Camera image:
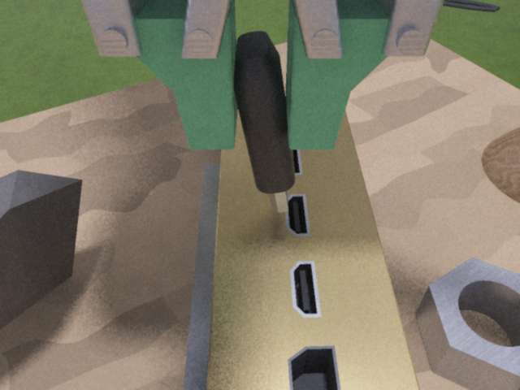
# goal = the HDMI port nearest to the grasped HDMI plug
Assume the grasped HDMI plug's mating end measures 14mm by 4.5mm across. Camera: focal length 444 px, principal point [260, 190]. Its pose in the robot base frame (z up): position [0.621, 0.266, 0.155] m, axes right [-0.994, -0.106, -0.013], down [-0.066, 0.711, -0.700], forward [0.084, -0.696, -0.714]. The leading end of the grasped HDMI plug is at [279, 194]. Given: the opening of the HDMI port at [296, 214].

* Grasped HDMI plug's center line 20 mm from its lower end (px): [269, 137]
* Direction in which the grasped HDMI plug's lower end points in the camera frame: [0.15, 0.69, 0.71]
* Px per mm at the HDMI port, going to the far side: 2.6
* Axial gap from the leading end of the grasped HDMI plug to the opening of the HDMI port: 6.9 mm
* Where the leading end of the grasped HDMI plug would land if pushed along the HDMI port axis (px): [279, 210]

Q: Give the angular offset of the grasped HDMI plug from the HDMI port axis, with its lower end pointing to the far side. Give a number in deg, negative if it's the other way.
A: 1

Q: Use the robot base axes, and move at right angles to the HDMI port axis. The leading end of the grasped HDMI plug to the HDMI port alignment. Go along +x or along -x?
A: -x

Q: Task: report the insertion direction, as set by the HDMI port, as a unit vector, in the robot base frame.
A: [0.00, 0.00, -1.00]

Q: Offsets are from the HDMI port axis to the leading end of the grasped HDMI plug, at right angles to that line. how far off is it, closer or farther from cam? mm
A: farther, 1.1 mm

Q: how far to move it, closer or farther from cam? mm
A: closer, 1.1 mm

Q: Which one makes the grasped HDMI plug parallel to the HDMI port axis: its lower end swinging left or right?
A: Left

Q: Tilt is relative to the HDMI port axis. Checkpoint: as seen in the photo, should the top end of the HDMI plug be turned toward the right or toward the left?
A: right

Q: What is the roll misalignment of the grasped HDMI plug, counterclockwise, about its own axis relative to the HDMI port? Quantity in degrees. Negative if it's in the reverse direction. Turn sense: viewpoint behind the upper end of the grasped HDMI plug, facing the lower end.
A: -1

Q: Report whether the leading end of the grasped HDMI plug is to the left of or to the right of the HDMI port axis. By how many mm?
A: 5.1 mm left

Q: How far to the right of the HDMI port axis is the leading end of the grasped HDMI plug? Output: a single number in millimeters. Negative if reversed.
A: -5.1

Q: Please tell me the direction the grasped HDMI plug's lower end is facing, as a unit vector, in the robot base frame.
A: [-0.14, -0.02, -0.99]

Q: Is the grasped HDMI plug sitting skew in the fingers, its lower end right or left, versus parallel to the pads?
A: Right
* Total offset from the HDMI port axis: 5.2 mm
